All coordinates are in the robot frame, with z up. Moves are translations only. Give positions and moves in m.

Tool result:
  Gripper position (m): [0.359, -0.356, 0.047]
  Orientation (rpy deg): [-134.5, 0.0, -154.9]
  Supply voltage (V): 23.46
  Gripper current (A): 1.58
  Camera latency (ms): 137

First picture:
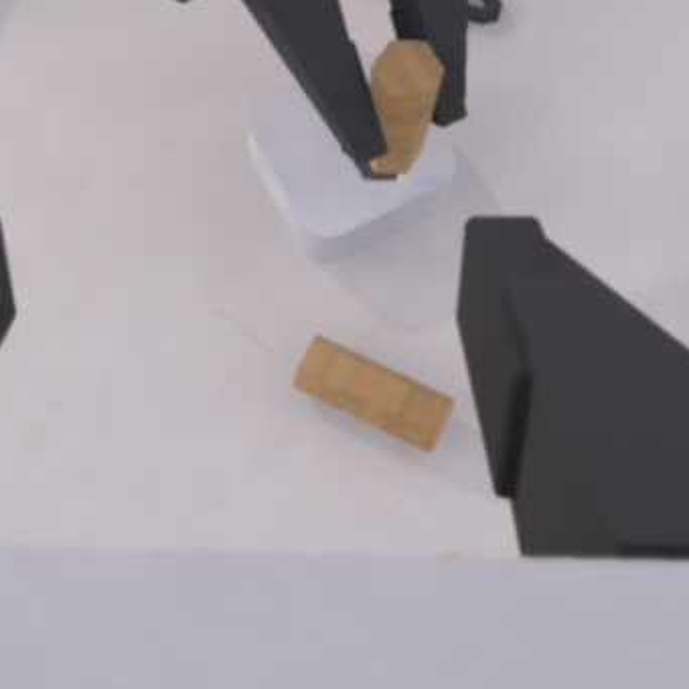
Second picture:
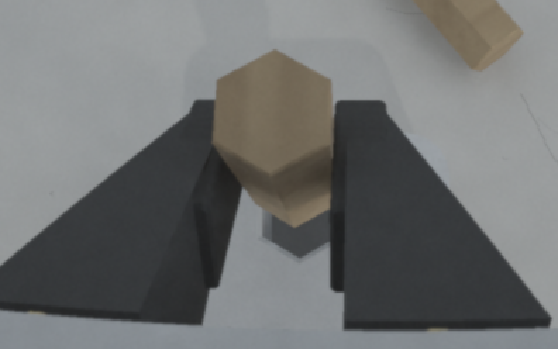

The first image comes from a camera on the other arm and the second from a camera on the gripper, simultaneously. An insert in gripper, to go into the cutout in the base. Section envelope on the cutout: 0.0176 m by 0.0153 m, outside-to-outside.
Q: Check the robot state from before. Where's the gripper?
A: [0.359, -0.356, 0.047]

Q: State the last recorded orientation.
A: [-134.5, 0.0, -154.9]
